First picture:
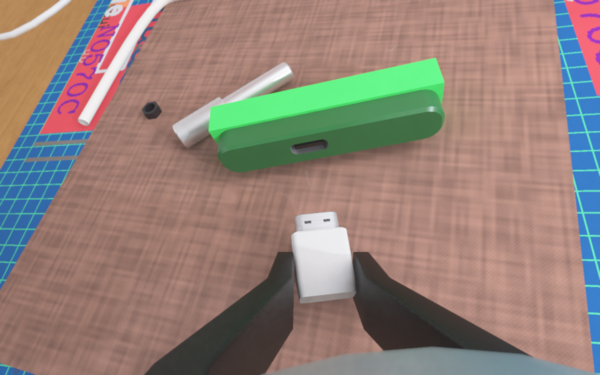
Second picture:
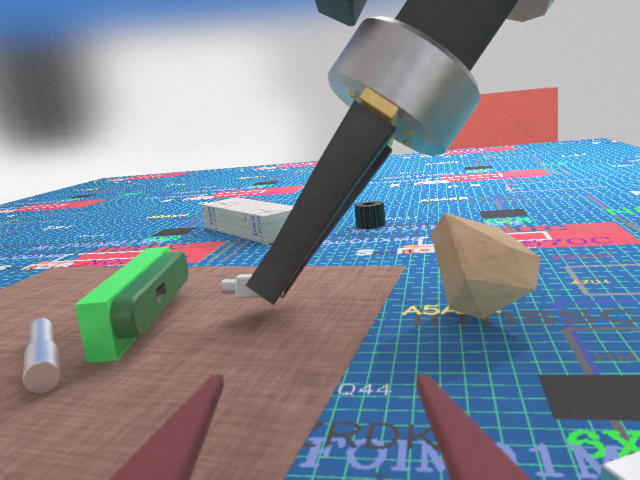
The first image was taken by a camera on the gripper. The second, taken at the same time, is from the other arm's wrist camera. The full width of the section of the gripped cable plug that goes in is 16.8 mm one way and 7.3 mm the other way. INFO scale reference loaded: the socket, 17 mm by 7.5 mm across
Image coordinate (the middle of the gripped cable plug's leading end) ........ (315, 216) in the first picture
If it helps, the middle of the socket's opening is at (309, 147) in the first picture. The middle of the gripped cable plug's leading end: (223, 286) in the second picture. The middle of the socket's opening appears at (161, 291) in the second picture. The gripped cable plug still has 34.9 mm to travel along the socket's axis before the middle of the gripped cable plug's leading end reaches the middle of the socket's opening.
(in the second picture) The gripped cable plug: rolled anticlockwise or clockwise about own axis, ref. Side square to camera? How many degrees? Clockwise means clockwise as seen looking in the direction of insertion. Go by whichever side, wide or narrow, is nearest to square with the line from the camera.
anticlockwise, 4 deg
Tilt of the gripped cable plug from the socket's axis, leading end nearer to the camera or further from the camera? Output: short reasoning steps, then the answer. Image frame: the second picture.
If it were straight, the gripped cable plug would be seen about 77° from end-on
It's seen about 81° from end-on
Its tail end leans 81 - 77 = 4° further from the camera, so its leading end points nearer to the camera
Answer: nearer
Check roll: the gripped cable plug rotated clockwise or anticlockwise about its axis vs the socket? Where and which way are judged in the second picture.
clockwise
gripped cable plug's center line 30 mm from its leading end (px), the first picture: (326, 291)
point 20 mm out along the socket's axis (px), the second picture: (196, 288)
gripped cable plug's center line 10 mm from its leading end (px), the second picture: (242, 285)
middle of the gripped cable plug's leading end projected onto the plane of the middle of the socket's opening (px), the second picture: (161, 291)
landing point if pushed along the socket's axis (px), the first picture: (309, 147)
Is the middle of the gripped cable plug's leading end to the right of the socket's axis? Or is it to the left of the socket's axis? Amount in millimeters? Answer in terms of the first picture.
0.0 mm
